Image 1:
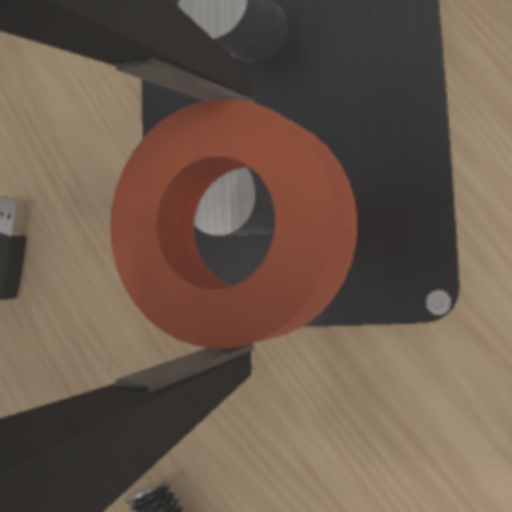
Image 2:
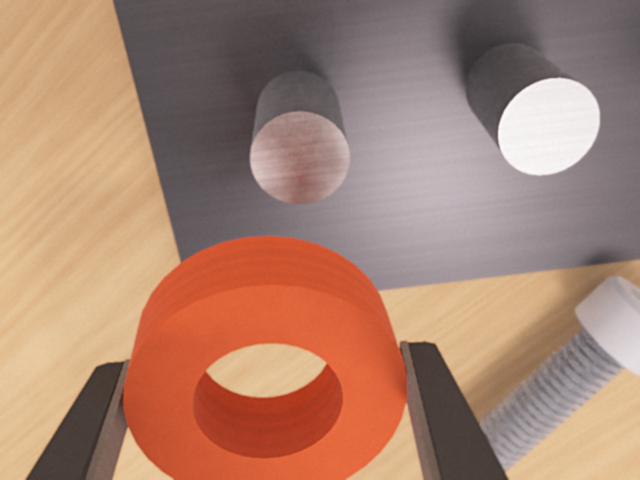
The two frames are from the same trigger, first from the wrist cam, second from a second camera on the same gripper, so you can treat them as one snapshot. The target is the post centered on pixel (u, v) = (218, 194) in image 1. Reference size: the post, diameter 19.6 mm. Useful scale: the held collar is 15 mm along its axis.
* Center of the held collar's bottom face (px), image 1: [247, 227]
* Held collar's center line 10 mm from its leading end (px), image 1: [224, 224]
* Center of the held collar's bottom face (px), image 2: [265, 345]
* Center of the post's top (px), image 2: [300, 159]
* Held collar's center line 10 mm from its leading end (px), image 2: [267, 384]
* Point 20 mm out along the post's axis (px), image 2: [301, 204]
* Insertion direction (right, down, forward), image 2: [-0.04, -0.49, 0.87]
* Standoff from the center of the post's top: 31 mm
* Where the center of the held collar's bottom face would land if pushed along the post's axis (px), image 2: [270, 255]
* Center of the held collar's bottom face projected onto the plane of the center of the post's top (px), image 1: [301, 227]
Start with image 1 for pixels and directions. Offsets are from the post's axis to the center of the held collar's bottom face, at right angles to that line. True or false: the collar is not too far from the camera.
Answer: True
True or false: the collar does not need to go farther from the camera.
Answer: False
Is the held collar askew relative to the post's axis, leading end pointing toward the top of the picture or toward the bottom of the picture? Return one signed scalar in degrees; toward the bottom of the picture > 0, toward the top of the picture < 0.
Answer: 4
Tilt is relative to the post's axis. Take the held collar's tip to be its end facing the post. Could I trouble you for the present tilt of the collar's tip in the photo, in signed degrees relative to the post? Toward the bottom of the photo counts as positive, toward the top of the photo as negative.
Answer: +4°
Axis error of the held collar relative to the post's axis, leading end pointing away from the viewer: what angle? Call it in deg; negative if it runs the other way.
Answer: 0
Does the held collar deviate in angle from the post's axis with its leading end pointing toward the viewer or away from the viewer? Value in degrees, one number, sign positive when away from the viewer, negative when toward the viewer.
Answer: 0
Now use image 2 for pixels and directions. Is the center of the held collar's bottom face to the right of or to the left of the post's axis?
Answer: Left
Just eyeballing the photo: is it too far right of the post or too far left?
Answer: It's too far left.
